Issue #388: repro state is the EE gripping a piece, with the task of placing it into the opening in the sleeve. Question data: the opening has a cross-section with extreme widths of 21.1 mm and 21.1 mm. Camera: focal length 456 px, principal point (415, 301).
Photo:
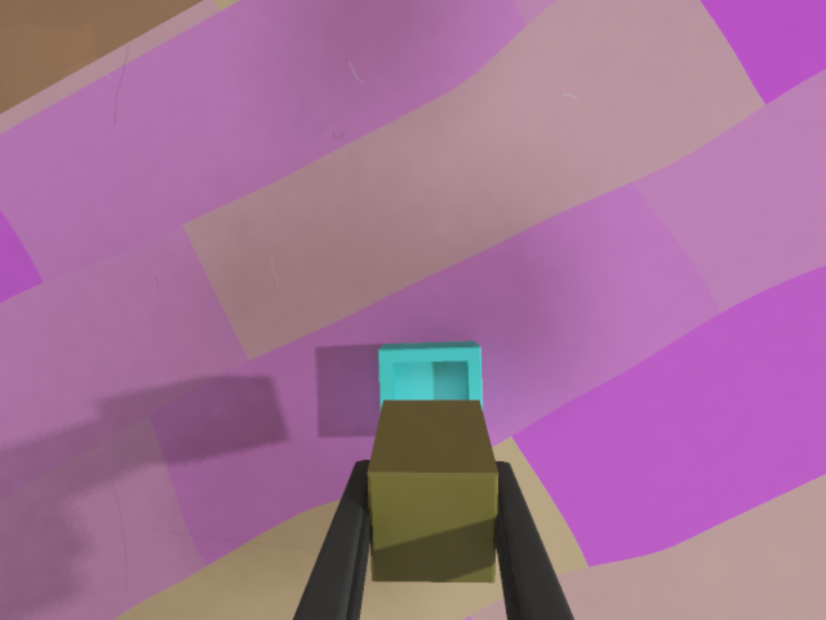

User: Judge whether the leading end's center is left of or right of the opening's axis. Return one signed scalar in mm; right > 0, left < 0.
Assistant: +0.2
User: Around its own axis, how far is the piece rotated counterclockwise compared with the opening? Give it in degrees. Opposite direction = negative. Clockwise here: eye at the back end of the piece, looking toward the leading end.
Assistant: -1
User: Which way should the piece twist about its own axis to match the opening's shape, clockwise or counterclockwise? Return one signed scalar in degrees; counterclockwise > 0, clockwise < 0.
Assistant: +1
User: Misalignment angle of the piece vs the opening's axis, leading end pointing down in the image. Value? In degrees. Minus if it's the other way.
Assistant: -12
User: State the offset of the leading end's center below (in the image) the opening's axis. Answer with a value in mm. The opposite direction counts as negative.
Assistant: +3.1
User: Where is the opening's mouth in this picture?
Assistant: (430, 399)
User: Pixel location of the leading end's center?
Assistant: (431, 442)
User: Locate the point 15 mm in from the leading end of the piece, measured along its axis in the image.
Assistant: (432, 484)
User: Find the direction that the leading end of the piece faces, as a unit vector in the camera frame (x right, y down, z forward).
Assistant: [0.03, -0.22, 0.97]
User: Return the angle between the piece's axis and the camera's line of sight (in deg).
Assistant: 30
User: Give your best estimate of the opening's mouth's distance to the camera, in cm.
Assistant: 12.8 cm
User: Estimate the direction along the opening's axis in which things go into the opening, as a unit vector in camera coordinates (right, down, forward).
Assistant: [0.04, -0.01, 1.00]
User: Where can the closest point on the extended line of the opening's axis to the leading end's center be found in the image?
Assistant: (430, 427)
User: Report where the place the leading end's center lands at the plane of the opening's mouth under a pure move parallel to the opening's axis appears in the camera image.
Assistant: (431, 411)
